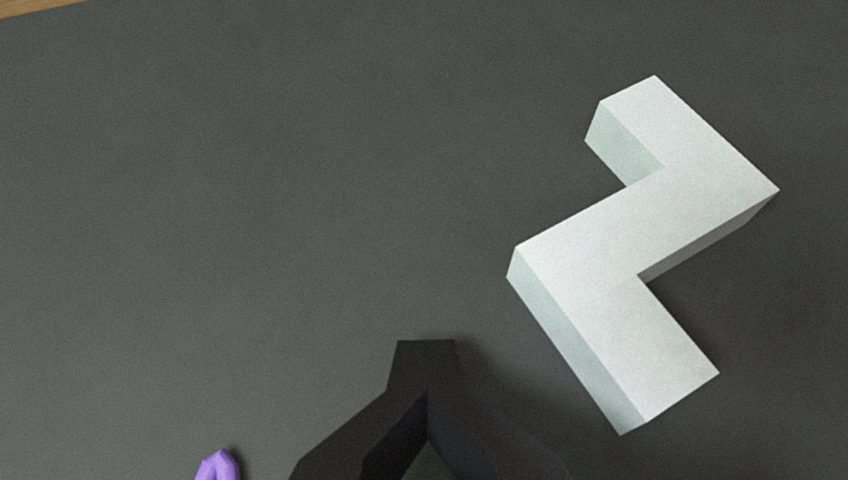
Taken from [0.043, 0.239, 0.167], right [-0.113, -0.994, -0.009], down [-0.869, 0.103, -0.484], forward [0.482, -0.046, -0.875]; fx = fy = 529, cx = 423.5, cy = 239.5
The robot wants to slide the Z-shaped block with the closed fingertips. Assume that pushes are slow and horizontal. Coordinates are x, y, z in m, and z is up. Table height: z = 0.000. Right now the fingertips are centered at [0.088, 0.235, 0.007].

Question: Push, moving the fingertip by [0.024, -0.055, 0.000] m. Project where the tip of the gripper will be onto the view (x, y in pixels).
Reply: [582, 273]

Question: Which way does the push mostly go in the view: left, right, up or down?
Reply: right

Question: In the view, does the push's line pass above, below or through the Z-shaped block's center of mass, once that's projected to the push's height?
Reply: Through it

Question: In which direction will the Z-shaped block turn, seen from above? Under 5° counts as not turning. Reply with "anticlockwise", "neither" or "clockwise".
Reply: neither

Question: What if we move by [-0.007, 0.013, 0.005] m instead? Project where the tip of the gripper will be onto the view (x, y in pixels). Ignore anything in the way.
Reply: [385, 388]
